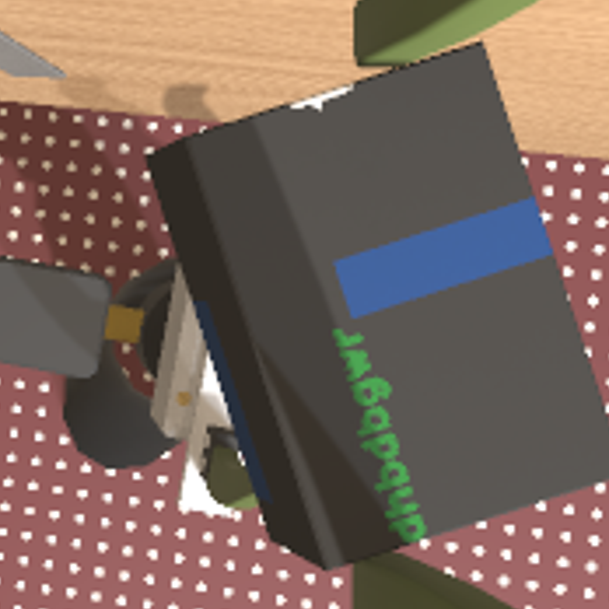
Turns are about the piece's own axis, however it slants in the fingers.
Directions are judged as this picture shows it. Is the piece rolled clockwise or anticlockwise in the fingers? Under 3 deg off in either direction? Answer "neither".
anticlockwise
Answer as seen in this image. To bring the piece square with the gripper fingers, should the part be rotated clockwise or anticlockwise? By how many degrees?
18 deg clockwise
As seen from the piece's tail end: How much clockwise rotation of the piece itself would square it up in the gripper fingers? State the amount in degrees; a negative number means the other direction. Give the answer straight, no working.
18
